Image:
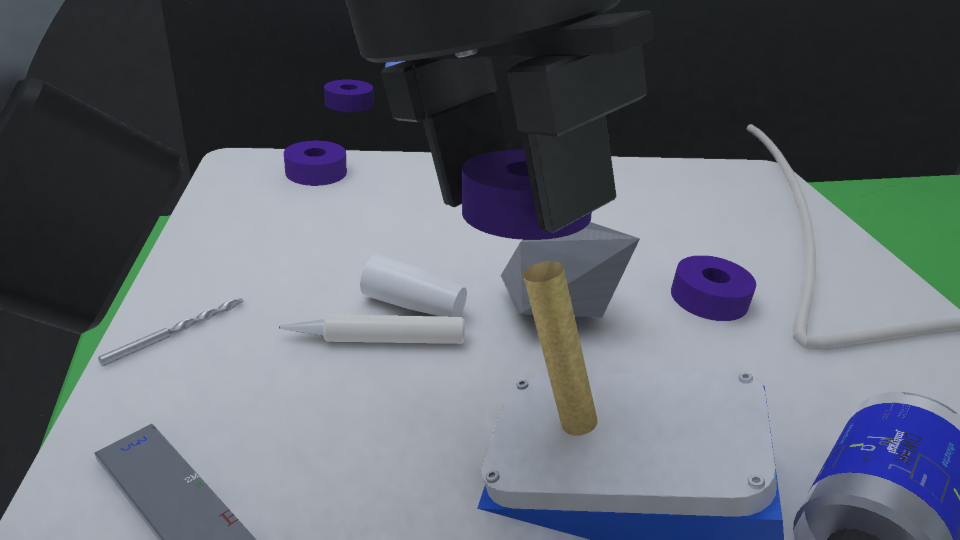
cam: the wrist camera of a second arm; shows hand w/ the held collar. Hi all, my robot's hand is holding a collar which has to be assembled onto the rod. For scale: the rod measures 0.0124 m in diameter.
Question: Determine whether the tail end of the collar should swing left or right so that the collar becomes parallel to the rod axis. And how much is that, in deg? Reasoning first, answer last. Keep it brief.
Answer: Leading end at [526, 214]
10 mm back along its center line: [527, 181]
If it were straight, that would be at [518, 182]
The difference has a component of 9.2 px right
At about 3.54 px/mm, that's 9.2 / 3.54 = 2.6 mm
Its tail end leans asin(2.6 / 10) = 15° that way, so its leading end points left
Answer: 15° left

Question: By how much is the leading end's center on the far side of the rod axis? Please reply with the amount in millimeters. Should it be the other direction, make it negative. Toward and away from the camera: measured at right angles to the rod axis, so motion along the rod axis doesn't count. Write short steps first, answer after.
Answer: Leading end at [526, 214], rod at [543, 271]
Gap along the axis ≈ 19.1 mm
Pushed straight on, it lands at [540, 270]
Its miss has a component of 1.3 px away from the camera
Scale that way ≈ 1.55 px/mm
Offset = 1.3 / 1.55 = 0.8 mm
Answer: +0.8

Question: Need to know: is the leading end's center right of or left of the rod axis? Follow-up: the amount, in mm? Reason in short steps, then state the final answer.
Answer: Leading end at [526, 214], rod at [543, 271]
Gap along the axis ≈ 19.1 mm
Pushed straight on, it lands at [540, 270]
Its miss has a component of 3.1 px left
Scale that way ≈ 3.32 px/mm
Offset = 3.1 / 3.32 = 0.9 mm
Answer: 0.9 mm left

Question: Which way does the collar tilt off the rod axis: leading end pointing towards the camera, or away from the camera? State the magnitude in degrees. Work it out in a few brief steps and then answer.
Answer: Leading end at [526, 214]
10 mm back along its center line: [527, 181]
If it were straight, that would be at [518, 182]
The difference has a component of 0.1 px away from the camera
At about 1.23 px/mm, that's 0.1 / 1.23 = 0.1 mm
Its tail end leans asin(0.1 / 10) = 1° that way, so its leading end points towards the camera
Answer: 1° towards
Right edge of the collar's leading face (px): [590, 214]
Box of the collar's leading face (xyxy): [462, 192, 591, 240]
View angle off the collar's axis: 68°
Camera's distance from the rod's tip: 20.5 cm
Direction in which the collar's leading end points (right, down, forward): [-0.01, 0.89, 0.45]
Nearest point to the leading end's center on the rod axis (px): [529, 214]
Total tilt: 15°
